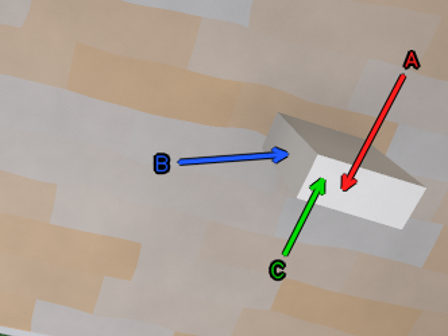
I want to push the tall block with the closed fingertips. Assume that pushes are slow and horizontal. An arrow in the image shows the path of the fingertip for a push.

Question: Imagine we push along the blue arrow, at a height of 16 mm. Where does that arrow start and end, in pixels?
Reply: From [180, 162] to [285, 154]

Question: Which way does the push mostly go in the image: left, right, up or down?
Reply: right

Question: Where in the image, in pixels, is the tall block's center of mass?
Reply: [334, 165]

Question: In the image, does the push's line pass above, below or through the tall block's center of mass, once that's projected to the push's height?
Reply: Through it

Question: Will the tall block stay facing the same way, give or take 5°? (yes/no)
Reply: yes
